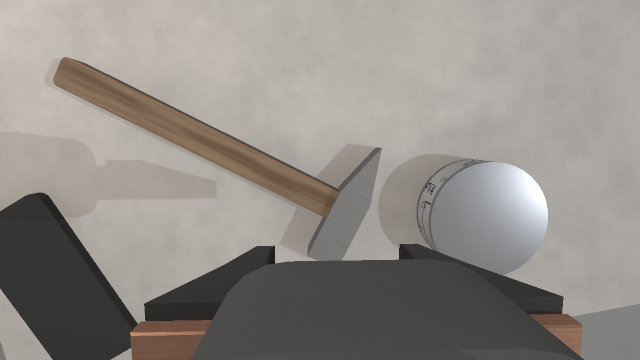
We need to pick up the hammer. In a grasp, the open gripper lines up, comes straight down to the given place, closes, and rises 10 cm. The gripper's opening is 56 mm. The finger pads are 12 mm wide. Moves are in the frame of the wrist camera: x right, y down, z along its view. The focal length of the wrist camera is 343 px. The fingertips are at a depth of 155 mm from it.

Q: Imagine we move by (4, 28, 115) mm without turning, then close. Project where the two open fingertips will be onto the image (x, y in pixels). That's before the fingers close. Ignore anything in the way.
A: (299, 260) and (370, 259)

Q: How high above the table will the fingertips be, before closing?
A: 14 mm

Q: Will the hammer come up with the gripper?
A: No
